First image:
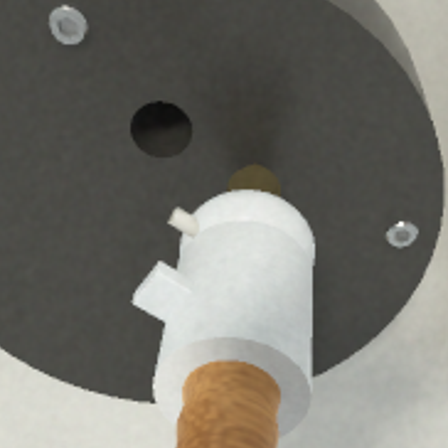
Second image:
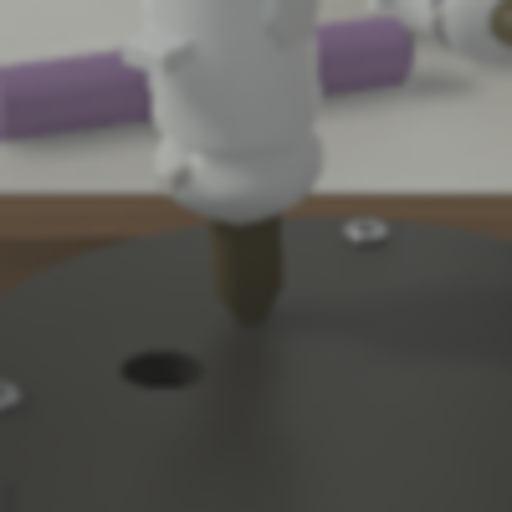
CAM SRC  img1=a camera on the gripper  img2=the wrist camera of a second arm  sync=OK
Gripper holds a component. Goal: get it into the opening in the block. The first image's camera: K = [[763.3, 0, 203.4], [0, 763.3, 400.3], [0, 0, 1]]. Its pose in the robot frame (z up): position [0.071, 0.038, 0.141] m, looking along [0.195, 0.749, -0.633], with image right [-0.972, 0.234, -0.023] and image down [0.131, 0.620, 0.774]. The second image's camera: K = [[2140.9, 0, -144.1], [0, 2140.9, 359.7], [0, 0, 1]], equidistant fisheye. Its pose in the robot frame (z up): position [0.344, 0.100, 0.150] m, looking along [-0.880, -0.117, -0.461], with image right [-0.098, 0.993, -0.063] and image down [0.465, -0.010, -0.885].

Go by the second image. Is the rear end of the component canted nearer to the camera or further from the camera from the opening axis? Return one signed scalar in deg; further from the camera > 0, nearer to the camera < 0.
-4
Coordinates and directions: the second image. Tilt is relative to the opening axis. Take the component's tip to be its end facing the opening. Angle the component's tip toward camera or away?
toward
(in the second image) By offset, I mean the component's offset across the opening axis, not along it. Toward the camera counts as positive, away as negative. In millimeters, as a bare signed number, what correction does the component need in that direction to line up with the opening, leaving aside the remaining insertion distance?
15
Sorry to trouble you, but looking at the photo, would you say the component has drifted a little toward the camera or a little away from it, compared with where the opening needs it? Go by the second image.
away
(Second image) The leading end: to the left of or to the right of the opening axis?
Right
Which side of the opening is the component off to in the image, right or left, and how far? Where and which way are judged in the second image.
Right, 12 mm
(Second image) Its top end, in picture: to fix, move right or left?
right
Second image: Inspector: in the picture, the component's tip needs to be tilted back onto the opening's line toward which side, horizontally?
Left
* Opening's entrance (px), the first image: (161, 130)
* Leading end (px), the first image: (255, 175)
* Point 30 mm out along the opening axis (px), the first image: (150, 239)
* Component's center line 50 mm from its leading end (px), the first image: (234, 365)
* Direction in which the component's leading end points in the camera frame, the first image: [0.10, -0.73, 0.67]
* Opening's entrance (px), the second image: (162, 370)
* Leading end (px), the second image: (250, 316)
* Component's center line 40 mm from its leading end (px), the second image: (232, 45)
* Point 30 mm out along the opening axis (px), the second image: (162, 155)
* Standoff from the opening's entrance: 0.000 m
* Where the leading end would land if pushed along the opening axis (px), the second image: (250, 318)
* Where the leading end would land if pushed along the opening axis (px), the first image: (255, 174)
